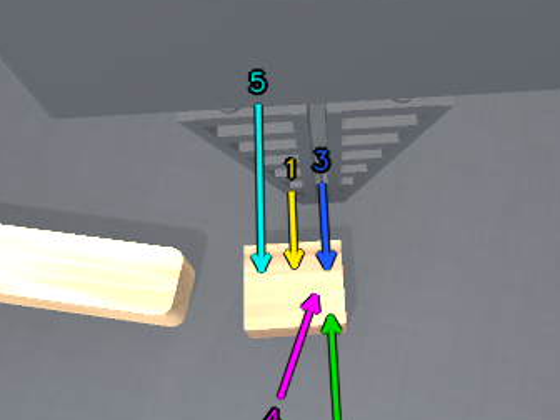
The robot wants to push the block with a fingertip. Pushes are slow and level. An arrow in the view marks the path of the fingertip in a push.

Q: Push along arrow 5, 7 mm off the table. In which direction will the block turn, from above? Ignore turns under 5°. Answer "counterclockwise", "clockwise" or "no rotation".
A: counterclockwise
